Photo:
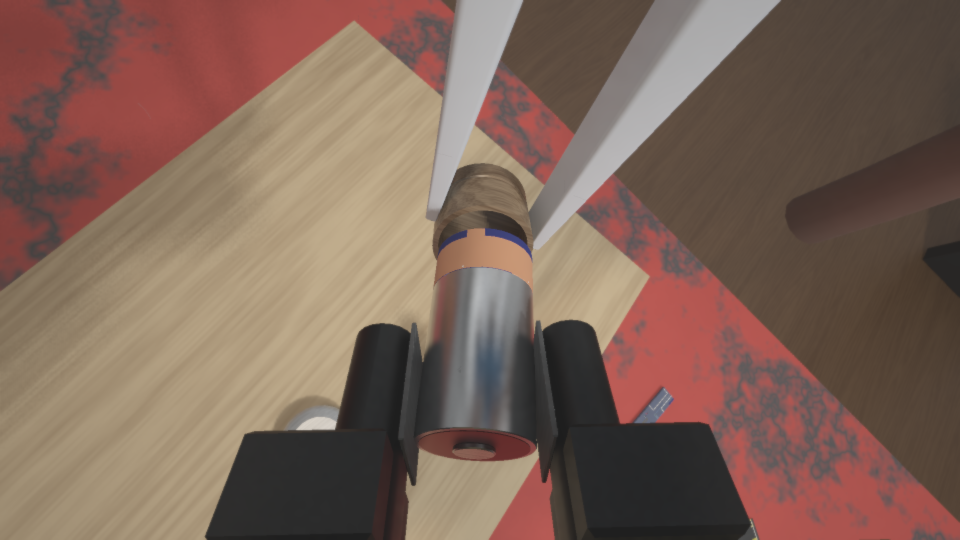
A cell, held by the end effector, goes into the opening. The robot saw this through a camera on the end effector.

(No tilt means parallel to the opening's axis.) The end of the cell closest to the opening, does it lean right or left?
It leans right.
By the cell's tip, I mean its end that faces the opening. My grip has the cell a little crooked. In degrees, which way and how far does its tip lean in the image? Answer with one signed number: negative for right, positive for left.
-4.4°
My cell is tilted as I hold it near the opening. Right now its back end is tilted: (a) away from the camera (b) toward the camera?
a
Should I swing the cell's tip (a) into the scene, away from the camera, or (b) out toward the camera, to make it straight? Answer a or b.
a
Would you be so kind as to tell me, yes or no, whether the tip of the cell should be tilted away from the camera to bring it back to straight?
Yes
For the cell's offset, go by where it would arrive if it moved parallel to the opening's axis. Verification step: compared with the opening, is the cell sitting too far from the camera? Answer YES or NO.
NO
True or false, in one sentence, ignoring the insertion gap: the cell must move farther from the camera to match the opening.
True, it must move farther from the camera.
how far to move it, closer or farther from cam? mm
farther, 3.7 mm
